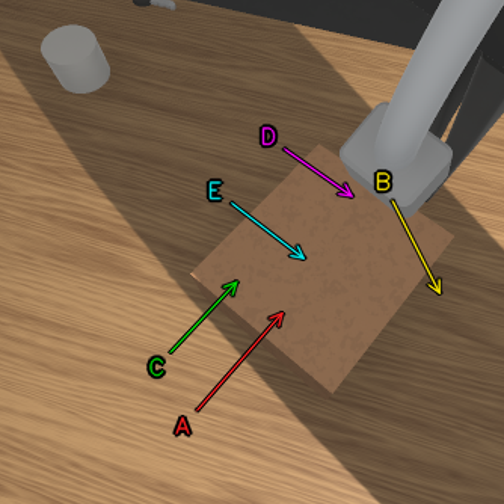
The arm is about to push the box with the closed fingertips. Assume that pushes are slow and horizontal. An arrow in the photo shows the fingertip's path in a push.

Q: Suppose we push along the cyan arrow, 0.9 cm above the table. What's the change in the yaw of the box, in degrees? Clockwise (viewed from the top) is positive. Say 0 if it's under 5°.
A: 0
